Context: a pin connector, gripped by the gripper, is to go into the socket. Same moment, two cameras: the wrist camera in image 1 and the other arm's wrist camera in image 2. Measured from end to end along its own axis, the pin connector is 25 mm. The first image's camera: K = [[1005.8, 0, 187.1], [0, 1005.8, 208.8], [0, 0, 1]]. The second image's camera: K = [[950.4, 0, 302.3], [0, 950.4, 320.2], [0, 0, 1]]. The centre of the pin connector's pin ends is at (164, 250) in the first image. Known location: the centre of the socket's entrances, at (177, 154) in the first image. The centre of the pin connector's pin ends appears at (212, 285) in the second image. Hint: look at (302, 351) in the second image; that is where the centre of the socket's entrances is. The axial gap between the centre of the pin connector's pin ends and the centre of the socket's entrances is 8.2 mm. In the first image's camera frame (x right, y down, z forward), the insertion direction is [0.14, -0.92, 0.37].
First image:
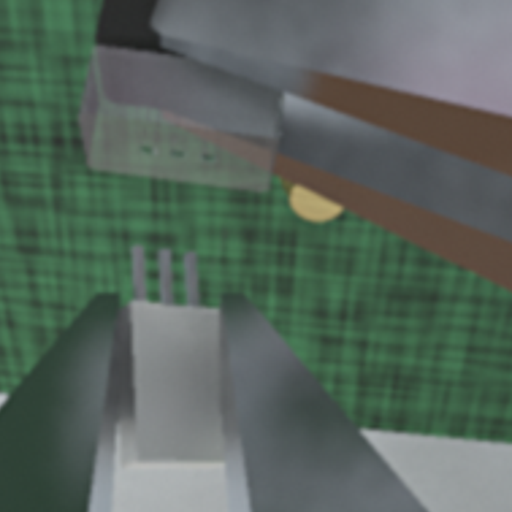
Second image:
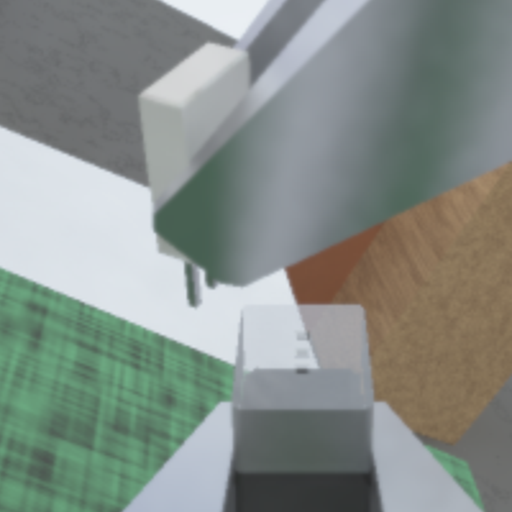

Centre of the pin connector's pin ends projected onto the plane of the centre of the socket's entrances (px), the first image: (174, 188)
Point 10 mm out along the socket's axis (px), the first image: (164, 236)
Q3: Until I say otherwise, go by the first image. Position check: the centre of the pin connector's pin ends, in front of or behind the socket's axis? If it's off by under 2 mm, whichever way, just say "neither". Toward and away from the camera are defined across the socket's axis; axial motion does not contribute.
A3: Behind
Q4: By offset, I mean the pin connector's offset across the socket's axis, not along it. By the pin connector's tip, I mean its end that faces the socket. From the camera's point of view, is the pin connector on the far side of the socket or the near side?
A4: The far side
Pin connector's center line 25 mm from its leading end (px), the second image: (195, 73)
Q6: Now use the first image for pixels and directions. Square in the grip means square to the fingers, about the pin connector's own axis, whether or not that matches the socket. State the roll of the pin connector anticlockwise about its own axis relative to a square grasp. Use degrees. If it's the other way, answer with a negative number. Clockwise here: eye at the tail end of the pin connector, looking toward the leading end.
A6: -27.3
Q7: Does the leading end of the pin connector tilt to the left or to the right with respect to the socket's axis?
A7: Left
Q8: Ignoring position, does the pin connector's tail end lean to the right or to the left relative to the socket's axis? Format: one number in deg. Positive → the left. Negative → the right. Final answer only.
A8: -11.5
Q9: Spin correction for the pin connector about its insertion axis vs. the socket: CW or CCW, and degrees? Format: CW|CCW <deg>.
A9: CCW 27.5
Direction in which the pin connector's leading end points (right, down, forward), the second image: [0.00, 0.74, 0.67]
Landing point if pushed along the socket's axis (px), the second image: (215, 349)
